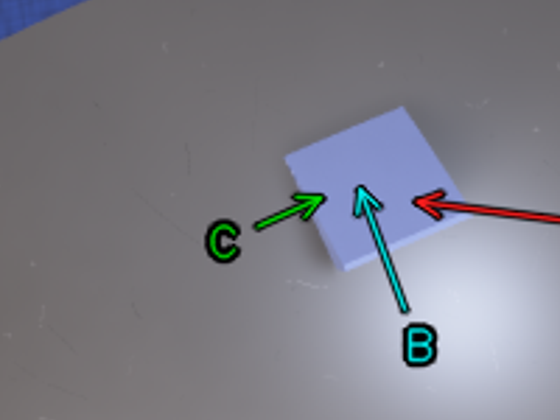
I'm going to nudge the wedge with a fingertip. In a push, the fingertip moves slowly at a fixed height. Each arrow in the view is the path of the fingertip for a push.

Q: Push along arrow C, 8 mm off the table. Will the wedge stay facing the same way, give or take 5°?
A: No
